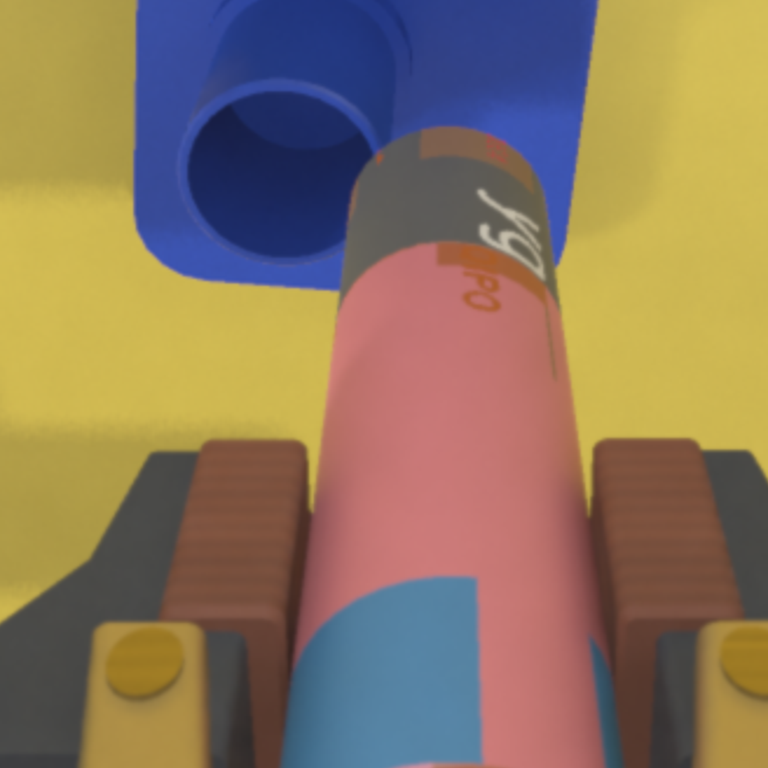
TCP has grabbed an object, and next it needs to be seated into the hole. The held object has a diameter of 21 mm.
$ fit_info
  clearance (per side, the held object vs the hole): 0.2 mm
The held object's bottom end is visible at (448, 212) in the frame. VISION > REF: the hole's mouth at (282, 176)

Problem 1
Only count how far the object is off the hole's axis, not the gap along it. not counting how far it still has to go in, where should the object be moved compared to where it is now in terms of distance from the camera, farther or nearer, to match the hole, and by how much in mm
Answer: farther, 2.4 mm
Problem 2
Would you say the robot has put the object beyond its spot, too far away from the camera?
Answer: No
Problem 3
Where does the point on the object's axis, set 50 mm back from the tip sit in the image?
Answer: (451, 606)
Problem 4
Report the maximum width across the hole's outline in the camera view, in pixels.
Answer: 190 px
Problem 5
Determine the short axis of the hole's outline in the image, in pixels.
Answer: 166 px
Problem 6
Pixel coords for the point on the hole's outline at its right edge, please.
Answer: (376, 185)
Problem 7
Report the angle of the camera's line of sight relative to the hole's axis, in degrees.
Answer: 32°
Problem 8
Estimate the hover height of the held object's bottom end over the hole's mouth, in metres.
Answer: 0.0077 m
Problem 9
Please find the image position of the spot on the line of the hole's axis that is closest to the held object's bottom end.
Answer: (273, 214)
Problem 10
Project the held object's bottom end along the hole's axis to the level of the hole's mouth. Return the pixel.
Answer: (448, 174)
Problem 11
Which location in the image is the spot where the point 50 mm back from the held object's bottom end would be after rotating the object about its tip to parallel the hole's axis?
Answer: (451, 606)
